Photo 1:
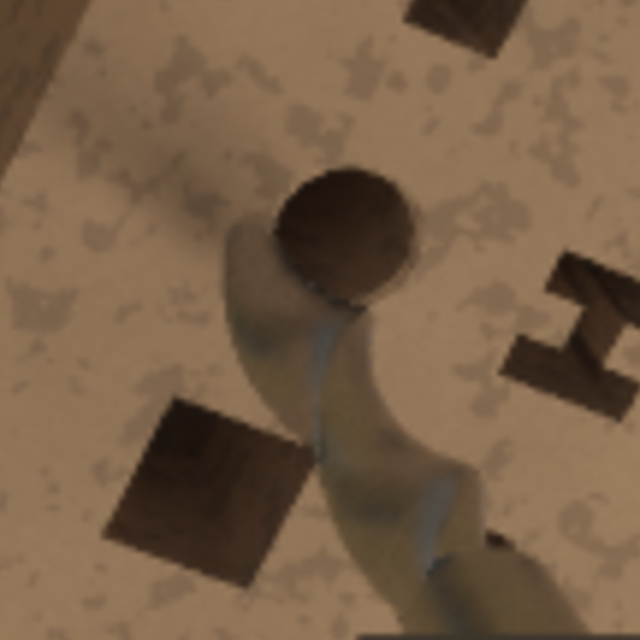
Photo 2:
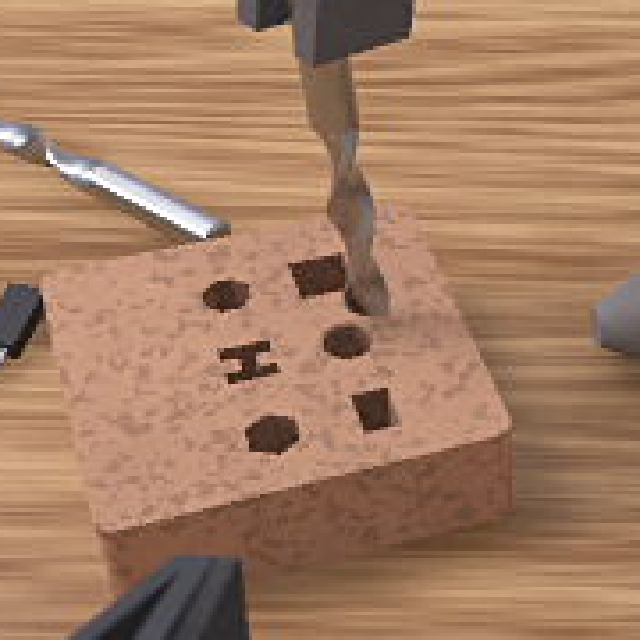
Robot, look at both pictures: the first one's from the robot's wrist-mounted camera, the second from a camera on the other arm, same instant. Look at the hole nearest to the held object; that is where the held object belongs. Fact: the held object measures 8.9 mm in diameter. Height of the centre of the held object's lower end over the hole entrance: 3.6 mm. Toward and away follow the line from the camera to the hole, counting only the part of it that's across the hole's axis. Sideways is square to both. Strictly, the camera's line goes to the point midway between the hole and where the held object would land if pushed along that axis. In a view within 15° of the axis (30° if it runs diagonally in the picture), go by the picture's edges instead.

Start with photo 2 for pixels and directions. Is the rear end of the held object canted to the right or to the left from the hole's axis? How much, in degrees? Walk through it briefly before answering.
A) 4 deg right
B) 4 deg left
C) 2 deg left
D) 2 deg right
Leading end at (368, 309)
50 mm back along its center line: (331, 102)
If it were straight, that would be at (348, 96)
The difference has a component of 17.9 px to the left
At about 5.82 px/mm, that's 17.9 / 5.82 = 3.1 mm
Its rear end leans asin(3.1 / 50) = 4° that way, so its leading end points to the right
Answer: B

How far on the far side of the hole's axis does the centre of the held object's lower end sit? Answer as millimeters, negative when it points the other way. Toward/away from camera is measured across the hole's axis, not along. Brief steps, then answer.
Photo 2: leading end at (368, 309), hole at (347, 339)
Photo 1: leading end at (265, 274), hole at (345, 238)
Let g be the gap along the axis, d the offset away from photo 2's camera, and s the offset to the right in photo 2
s ≈ 4.4 mm
In photo 2 it looks 5.5 mm out along the axis: 0.74 g + 0.68 d - 0.01 s = 5.5
In photo 1 it looks -5.7 mm across the axis (right is positive): -0.91 d - 0.42 s = -5.7
Solving: g = 3.6 mm, d = 4.2 mm
Answer: +4.2

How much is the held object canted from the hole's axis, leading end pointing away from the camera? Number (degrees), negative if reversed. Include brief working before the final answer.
Leading end at (368, 309)
50 mm back along its center line: (331, 102)
If it were straight, that would be at (348, 96)
The difference has a component of 3.7 px nearer to the camera
At about 3.3 px/mm, that's 3.7 / 3.3 = 1.1 mm
Its rear end leans asin(1.1 / 50) = 1° that way, so its leading end points further from the camera
Answer: +1
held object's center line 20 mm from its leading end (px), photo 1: (349, 408)
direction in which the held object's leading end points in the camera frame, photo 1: [-0.22, -0.32, 0.92]
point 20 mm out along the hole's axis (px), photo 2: (339, 261)
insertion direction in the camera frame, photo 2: [-0.06, 0.71, 0.70]
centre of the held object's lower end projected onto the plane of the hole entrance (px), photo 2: (369, 323)
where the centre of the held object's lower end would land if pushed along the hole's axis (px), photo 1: (255, 253)

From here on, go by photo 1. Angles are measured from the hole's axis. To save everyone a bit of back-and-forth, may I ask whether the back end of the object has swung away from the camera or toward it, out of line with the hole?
Away

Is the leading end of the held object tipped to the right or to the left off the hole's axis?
left

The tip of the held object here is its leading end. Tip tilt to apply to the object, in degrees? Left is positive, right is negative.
-3°
